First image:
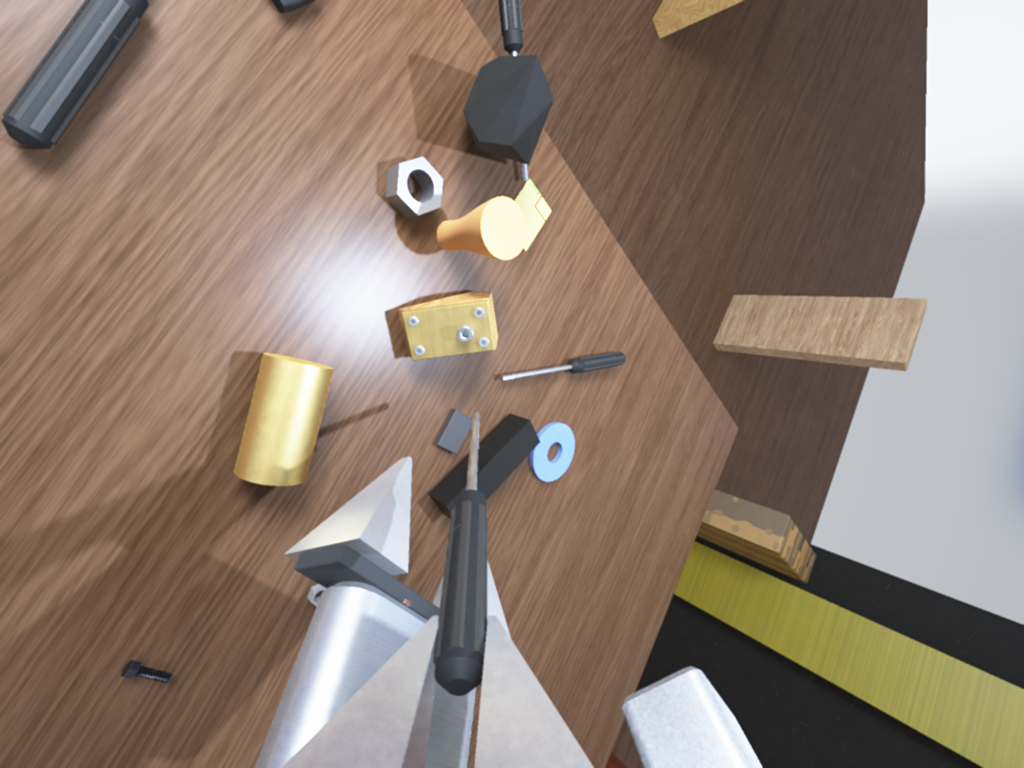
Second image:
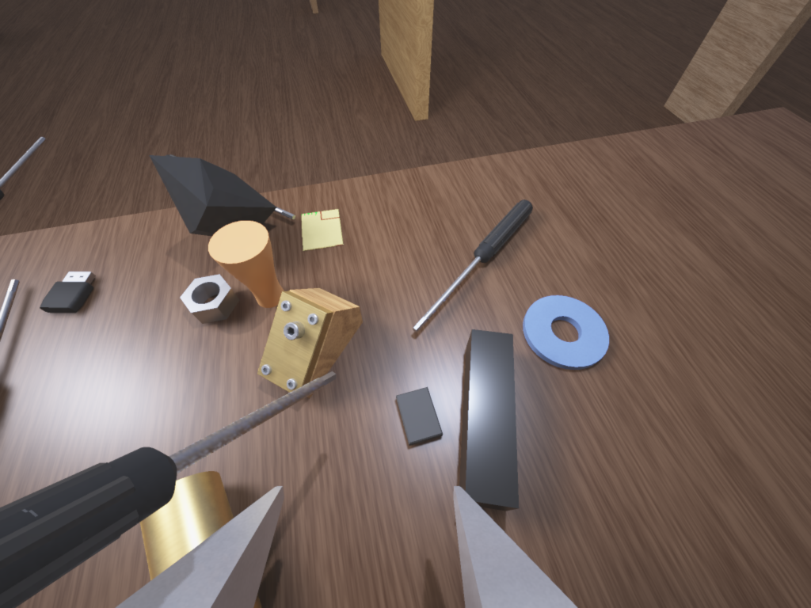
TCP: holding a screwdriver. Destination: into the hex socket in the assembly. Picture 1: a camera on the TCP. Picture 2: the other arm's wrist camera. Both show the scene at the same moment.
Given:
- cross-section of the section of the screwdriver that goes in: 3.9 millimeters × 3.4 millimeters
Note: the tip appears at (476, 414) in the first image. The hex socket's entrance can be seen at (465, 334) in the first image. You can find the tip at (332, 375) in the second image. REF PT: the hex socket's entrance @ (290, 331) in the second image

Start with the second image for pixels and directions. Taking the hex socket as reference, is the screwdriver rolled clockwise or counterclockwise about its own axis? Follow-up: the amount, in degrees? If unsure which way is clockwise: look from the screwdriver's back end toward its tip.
Can't tell exactly from this view: somewhere between 27° clockwise and 5° counterclockwise. I'd look again from closer, or from another side.
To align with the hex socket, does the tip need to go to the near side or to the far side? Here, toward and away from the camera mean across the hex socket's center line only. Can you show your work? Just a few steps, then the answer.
The second image: tip at (332, 375), hex socket at (290, 331)
The first image: tip at (476, 414), hex socket at (465, 334)
Let g be the gap along the axis, d the offset away from the second image's camera, and s the offset downward in the second image
s ≈ 24.3 mm
In the second image it looks -11.3 mm out along the axis: 0.61 g + 0.78 d - 0.09 s = -11.3
In the first image it looks 21.8 mm across the axis (right is positive): -0.97 d - 0.26 s = 21.8
Solving: g = 22.1 mm, d = -29.0 mm
So: far side
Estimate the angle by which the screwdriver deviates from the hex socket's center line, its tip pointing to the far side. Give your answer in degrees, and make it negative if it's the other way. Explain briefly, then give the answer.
If it were straight, the screwdriver would be seen about 34° from end-on
It's seen about 31° from end-on
Its back end leans 34 - 31 = 3° to the near side, so its tip points to the far side
So: 3
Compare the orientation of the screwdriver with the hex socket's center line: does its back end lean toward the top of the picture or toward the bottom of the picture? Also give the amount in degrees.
0°
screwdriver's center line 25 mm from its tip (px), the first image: (474, 437)
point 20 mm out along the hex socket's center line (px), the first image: (460, 343)
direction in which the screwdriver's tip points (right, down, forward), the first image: [-0.05, -0.37, 0.93]
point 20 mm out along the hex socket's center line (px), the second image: (261, 338)
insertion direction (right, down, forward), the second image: [0.32, -0.08, 0.95]
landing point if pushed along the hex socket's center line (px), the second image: (357, 362)
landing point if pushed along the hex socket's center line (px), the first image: (479, 398)
